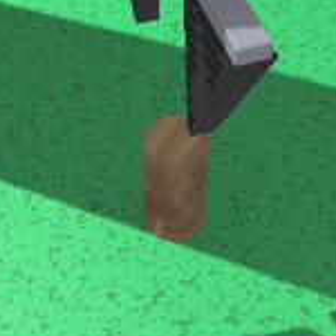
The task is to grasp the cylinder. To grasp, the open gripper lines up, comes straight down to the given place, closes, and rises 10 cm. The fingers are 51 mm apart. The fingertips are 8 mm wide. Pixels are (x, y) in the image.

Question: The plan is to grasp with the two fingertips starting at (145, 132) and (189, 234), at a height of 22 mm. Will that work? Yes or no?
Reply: Yes
